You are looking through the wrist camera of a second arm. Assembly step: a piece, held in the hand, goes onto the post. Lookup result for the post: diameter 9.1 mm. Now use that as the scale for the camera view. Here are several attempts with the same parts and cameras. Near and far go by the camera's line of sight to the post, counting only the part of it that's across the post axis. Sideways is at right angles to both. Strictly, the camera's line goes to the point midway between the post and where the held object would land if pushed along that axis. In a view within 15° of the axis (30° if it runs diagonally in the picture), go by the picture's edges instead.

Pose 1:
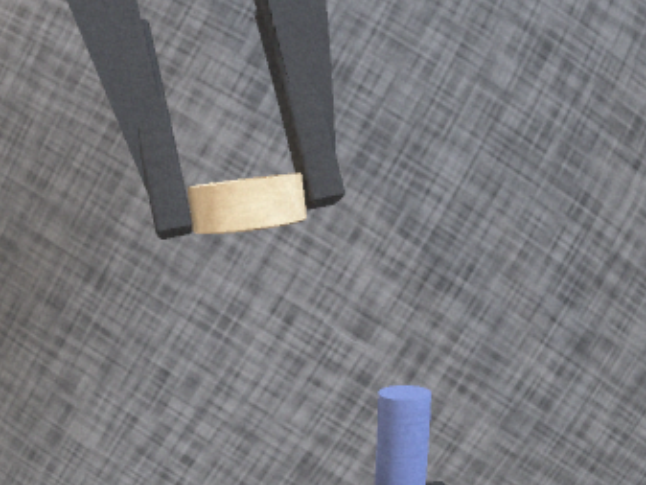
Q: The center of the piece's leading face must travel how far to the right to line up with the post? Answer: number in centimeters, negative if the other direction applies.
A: 2.56
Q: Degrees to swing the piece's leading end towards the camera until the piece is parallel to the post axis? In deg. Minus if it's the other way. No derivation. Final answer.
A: 4
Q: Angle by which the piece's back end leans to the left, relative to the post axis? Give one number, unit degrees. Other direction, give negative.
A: 4
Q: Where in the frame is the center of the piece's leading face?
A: [249, 225]
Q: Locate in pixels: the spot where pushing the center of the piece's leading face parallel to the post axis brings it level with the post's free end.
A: [254, 397]

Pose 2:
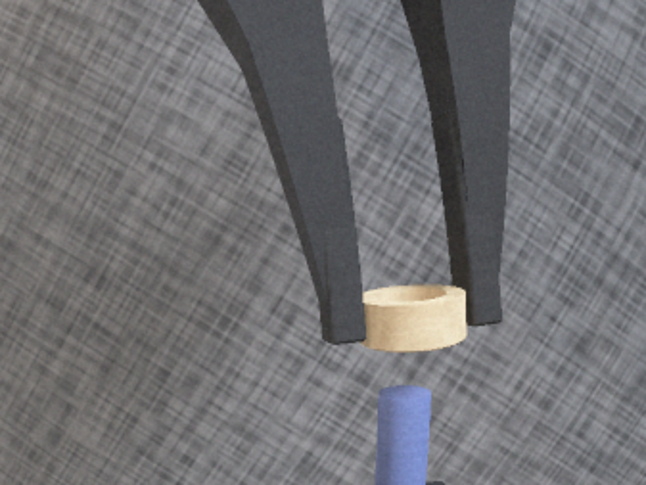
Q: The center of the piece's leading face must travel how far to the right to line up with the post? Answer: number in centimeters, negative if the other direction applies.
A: -0.11
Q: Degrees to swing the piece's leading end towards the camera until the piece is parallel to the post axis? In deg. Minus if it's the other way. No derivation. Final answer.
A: 3
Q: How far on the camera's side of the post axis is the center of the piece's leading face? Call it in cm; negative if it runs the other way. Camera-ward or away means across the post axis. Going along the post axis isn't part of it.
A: -0.20
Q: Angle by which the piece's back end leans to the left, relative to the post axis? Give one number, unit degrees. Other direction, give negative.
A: 2
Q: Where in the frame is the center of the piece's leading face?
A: [412, 338]
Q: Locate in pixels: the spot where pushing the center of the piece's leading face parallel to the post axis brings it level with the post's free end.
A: [411, 389]

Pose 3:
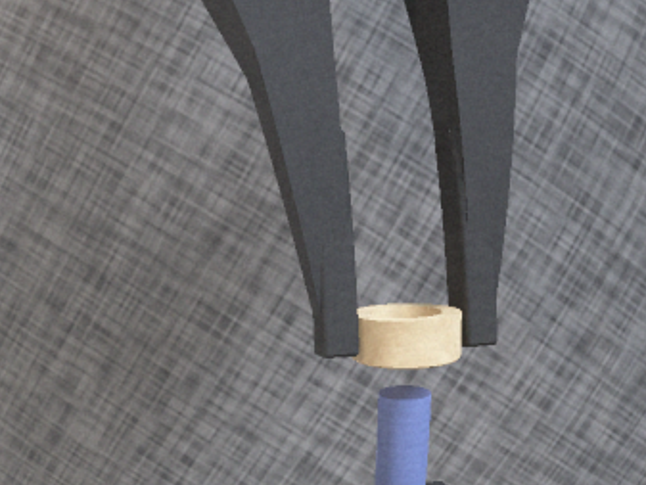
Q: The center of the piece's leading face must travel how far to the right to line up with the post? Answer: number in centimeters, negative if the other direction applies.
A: 0.00
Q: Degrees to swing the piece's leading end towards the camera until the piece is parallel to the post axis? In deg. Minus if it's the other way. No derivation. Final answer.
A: 0
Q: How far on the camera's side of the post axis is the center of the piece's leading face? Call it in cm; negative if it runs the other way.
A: 0.00
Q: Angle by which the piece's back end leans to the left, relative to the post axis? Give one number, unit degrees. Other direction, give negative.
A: 0
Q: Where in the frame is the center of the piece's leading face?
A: [405, 356]
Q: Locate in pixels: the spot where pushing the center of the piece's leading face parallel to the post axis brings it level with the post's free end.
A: [404, 392]

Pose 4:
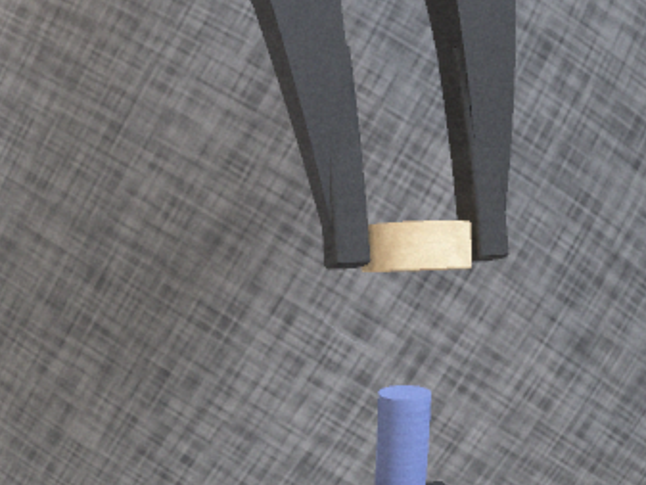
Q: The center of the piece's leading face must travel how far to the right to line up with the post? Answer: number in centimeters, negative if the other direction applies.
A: -0.18
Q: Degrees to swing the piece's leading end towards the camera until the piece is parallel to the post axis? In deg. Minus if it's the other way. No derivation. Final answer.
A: -5
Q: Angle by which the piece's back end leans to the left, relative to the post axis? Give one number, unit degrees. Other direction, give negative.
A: 1
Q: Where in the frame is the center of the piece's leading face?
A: [416, 270]
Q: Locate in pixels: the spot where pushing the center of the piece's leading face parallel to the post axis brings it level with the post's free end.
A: [415, 391]

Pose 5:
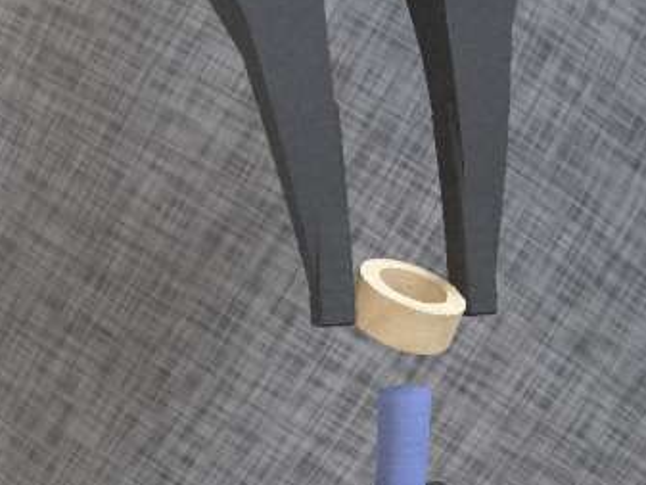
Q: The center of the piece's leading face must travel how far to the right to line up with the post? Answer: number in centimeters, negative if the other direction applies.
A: 0.13
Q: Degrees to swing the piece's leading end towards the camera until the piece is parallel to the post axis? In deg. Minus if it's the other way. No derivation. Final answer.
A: 15
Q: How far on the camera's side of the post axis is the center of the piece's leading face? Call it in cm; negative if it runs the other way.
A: -0.08
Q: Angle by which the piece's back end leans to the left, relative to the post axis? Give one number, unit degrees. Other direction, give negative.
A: -20
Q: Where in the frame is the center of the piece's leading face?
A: [398, 324]
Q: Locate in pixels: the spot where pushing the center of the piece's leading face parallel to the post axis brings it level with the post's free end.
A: [397, 391]

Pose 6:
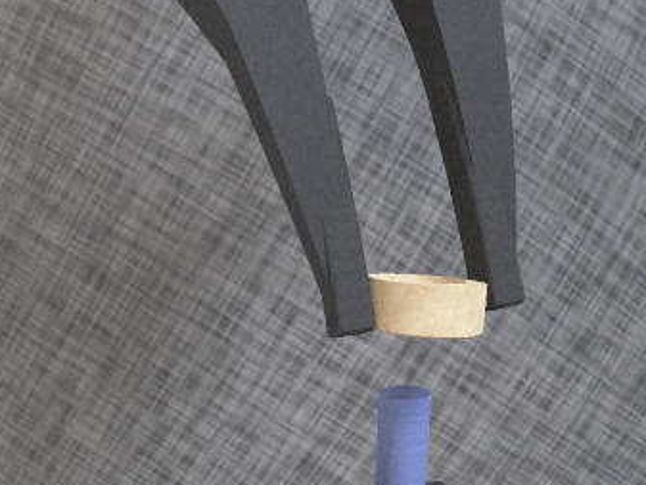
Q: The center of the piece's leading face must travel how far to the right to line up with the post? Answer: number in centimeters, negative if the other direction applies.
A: -0.28
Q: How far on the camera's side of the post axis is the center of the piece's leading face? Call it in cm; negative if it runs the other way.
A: 0.83
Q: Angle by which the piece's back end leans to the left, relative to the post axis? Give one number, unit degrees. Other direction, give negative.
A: -5
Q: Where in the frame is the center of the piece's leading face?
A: [423, 328]
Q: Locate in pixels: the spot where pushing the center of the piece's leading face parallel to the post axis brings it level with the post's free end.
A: [421, 406]

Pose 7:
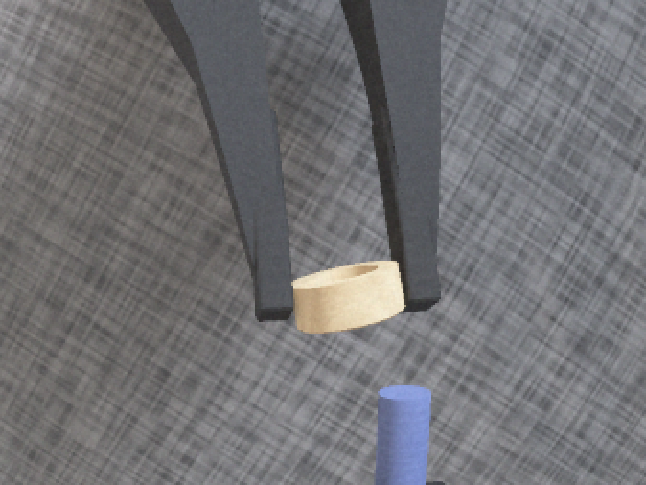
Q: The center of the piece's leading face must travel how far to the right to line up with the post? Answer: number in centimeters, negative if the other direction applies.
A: 0.93
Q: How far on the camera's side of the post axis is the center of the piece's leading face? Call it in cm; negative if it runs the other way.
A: -0.07
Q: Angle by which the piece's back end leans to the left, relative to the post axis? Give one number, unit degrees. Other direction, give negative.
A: 10
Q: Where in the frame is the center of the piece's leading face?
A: [351, 317]
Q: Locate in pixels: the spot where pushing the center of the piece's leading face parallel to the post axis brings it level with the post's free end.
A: [350, 391]

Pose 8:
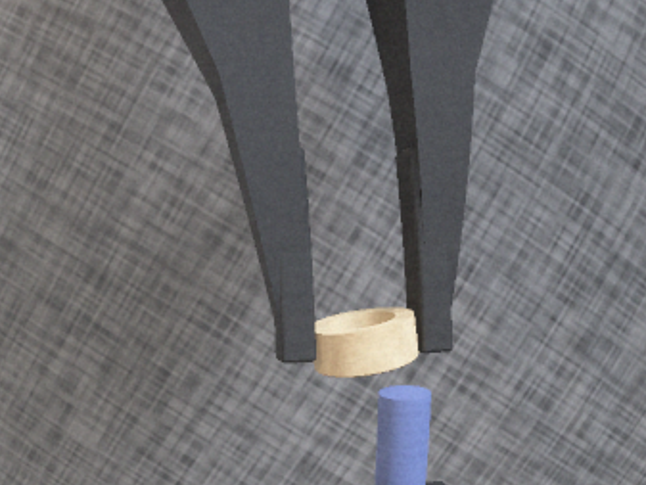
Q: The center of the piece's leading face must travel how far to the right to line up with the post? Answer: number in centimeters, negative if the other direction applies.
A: 0.68
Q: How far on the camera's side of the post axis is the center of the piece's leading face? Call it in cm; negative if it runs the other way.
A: -0.53
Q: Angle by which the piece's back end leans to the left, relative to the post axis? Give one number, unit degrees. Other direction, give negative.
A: 7
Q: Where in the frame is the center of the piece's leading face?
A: [366, 361]
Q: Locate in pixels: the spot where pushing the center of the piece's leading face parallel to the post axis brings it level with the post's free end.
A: [366, 384]
